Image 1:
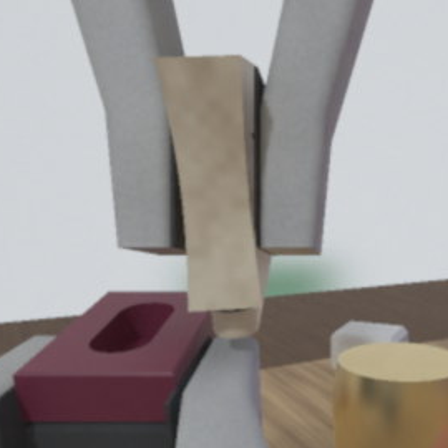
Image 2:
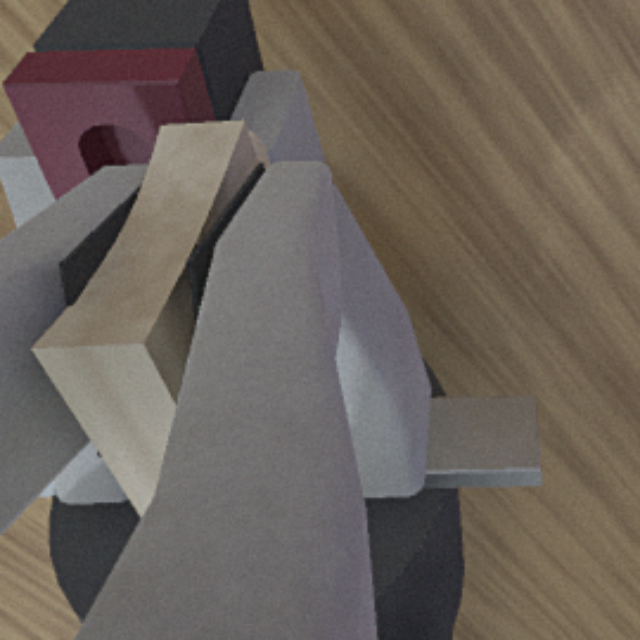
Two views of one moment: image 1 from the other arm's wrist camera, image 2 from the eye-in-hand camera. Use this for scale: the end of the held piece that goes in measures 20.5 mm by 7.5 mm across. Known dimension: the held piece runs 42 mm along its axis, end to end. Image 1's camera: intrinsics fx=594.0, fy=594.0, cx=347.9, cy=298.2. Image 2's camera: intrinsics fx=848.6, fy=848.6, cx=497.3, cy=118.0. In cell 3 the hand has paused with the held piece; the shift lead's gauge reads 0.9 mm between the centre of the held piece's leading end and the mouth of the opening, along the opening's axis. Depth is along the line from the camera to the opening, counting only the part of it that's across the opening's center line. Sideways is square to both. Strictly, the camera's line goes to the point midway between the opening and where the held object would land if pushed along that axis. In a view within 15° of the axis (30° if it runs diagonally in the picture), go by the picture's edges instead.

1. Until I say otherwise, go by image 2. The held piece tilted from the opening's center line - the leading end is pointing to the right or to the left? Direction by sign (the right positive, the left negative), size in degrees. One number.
2

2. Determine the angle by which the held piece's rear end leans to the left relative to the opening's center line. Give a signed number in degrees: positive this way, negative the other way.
2

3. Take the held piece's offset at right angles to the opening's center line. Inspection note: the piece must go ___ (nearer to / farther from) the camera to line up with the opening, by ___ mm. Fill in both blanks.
Farther from, 10.2 mm

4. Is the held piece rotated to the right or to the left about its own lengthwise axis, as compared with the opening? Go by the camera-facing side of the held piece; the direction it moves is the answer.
Left

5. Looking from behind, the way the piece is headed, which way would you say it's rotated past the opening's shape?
Counterclockwise.

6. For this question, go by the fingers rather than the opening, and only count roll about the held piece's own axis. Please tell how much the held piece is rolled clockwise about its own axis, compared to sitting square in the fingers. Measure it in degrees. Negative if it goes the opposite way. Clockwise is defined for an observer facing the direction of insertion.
-4

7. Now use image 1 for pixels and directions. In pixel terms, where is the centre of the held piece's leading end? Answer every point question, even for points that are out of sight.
(240,317)

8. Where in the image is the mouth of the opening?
(134,325)

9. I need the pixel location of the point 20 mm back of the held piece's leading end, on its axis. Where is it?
(229,205)

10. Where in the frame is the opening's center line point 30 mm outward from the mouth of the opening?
(111,150)

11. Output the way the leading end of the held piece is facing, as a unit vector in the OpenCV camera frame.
[0.04, 0.95, 0.32]

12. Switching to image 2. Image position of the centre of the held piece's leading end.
(251,181)

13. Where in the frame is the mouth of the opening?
(128,186)

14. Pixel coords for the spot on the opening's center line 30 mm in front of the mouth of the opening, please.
(42,357)

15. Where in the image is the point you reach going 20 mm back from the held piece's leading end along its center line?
(209,285)

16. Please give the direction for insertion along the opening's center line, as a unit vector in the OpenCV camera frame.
[-0.01, -0.61, 0.80]

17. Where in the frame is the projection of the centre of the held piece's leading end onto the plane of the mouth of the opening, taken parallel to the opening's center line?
(253,177)

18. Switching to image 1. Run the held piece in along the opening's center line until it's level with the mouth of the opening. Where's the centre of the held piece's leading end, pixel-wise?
(240,322)

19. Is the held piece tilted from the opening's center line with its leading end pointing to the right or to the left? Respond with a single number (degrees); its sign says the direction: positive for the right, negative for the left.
2
